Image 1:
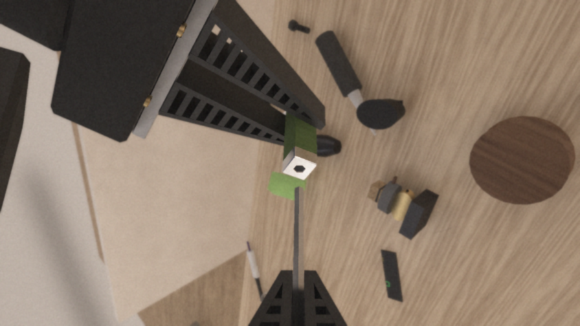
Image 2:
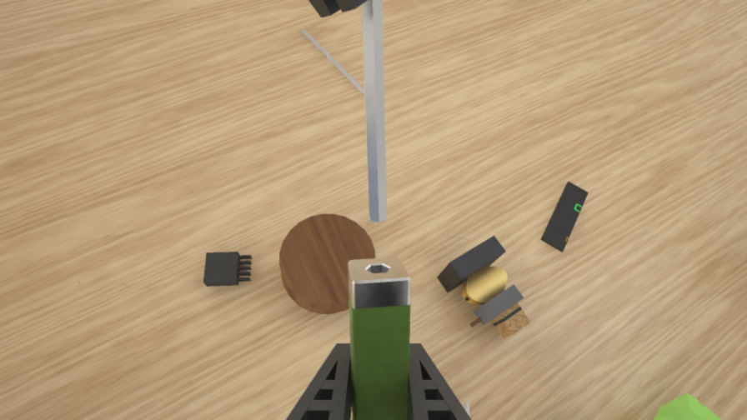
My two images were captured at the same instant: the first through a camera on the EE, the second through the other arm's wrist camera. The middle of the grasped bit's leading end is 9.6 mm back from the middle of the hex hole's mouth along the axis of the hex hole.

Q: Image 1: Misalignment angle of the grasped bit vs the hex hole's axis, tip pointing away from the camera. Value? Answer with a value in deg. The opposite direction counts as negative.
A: 1
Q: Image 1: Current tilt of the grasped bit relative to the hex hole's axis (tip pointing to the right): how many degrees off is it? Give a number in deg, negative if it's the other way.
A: 0
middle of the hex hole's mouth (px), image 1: (299,169)
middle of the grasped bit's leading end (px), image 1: (299,189)
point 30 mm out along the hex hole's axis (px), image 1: (298,238)
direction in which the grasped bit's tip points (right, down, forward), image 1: [0.02, -0.73, 0.68]
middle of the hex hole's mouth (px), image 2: (378,268)
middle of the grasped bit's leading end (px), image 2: (377,220)
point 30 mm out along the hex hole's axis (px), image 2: (377,105)
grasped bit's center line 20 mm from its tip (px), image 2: (374,108)
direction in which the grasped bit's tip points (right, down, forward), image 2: [0.03, 0.95, 0.30]
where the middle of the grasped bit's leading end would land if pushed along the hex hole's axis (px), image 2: (378,268)
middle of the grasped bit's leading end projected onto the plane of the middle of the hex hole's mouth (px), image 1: (299,169)
